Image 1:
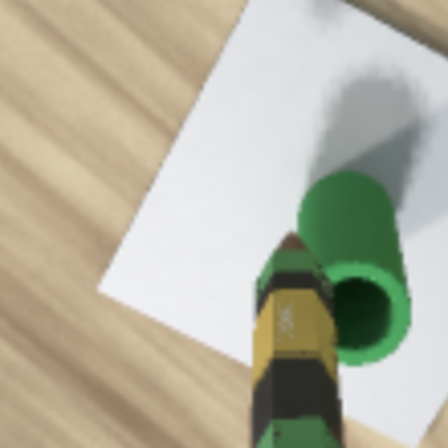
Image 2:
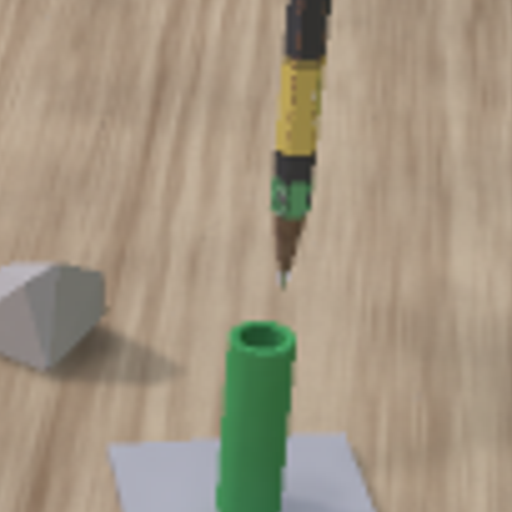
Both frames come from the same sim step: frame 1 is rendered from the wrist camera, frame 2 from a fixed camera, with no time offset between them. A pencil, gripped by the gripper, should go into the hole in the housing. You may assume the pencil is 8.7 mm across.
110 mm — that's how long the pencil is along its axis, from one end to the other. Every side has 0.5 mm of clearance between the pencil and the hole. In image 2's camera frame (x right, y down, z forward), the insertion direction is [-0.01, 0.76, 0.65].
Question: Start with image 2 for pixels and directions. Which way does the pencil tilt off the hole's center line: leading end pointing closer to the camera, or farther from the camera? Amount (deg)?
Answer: 0 deg
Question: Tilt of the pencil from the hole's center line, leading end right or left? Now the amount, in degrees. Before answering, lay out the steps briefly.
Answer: Leading end at (282, 290)
50 mm back along its center line: (303, 67)
If it were straight, that would be at (302, 67)
The difference has a component of 0.5 px right
At about 5.04 px/mm, that's 0.5 / 5.04 = 0.1 mm
Its rear end leans asin(0.1 / 50) = 0° that way
=> 0 deg
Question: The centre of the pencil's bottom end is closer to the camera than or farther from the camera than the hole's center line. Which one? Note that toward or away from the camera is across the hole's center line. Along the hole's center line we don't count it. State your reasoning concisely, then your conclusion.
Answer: Image 2: leading end at (282, 290), hole at (262, 336)
Image 1: leading end at (291, 232), hole at (355, 314)
Let g be the gap along the axis, d the offset away from image 2's camera, and s the offset to the right in image 2
s ≈ 3.3 mm
In image 2 it looks 9.9 mm out along the axis: 0.87 g + 0.5 d = 9.9
In image 1 it looks -10.8 mm out along the axis: 0.33 g - 0.7 d - 0.63 s = -10.8
Solving: g = 3.3 mm, d = 14.0 mm
=> farther
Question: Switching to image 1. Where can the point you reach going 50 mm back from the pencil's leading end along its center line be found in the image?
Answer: (295, 382)
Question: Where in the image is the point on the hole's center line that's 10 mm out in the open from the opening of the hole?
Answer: (358, 341)
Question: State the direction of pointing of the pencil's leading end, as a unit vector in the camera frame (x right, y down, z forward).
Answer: [-0.03, -0.42, 0.91]
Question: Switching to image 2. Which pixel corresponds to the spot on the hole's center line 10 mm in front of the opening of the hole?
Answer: (266, 293)
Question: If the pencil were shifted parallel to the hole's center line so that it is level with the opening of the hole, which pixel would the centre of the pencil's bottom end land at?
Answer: (281, 304)
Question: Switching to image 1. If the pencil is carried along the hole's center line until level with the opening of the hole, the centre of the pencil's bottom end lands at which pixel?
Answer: (291, 224)
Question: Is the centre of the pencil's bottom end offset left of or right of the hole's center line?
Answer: left
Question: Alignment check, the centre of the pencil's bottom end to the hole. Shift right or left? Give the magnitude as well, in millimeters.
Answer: right, 7.5 mm
